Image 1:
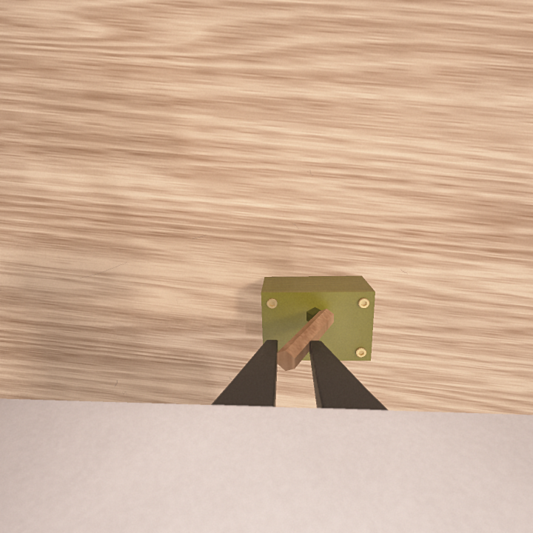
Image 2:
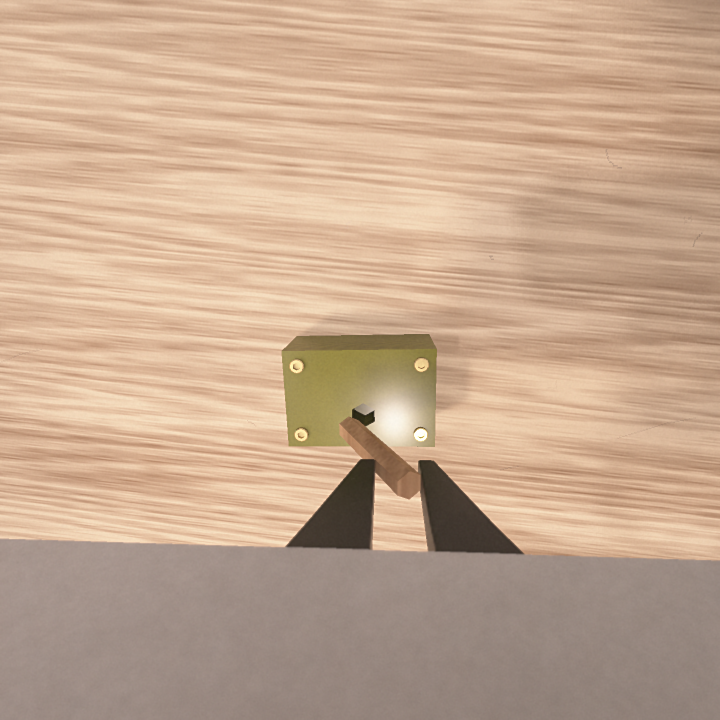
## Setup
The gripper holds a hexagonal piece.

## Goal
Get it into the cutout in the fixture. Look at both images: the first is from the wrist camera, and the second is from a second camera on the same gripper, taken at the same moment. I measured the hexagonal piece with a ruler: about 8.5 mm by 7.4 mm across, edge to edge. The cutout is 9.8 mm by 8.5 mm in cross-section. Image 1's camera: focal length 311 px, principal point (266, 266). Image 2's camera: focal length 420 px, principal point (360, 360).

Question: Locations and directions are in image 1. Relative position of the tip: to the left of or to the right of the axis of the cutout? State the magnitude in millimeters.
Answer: 5 mm right
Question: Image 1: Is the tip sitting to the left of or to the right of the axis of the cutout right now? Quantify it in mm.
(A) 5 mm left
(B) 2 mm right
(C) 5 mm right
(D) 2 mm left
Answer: C
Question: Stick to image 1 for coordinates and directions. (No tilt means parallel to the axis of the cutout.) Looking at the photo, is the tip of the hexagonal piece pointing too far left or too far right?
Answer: It's pointing too far right.
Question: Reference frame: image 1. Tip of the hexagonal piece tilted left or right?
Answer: Right
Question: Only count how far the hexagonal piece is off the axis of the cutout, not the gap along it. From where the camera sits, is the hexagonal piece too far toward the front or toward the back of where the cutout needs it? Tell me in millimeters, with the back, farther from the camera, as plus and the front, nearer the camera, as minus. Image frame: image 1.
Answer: -1 mm
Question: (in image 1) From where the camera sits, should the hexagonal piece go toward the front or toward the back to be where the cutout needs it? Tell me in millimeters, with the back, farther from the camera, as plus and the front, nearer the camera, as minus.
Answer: +1 mm
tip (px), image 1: (326, 316)
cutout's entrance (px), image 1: (314, 316)
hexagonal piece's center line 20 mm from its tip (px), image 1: (310, 333)
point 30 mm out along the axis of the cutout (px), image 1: (321, 345)
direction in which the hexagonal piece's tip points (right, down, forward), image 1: [0.50, -0.24, 0.83]
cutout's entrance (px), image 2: (363, 415)
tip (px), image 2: (348, 427)
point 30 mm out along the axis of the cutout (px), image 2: (358, 453)
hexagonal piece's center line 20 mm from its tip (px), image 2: (372, 449)
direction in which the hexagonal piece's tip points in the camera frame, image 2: [-0.40, -0.22, 0.89]
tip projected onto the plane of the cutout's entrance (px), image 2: (350, 421)
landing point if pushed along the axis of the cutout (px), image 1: (324, 311)
